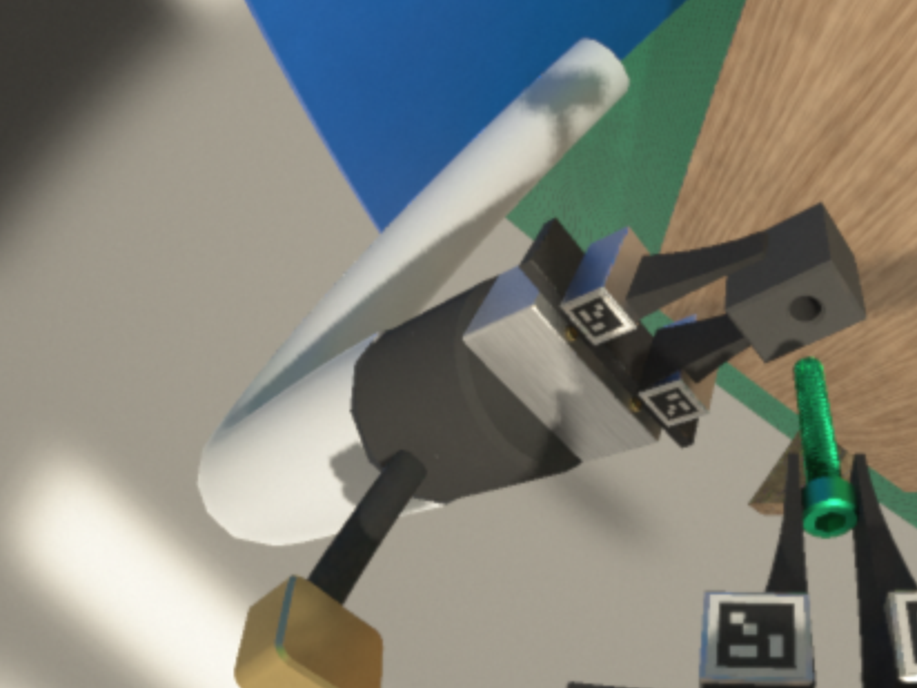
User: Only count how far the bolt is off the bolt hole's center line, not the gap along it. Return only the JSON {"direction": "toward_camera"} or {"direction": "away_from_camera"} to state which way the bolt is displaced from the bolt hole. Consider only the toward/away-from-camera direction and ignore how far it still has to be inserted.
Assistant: {"direction": "away_from_camera"}

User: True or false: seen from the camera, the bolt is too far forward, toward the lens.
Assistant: False

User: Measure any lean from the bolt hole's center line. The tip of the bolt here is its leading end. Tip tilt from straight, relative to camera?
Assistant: 2° away from the camera.

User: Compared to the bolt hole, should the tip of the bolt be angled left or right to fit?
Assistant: Right.

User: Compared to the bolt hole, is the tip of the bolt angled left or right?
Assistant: Left.

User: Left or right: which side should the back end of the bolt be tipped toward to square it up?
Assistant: Left
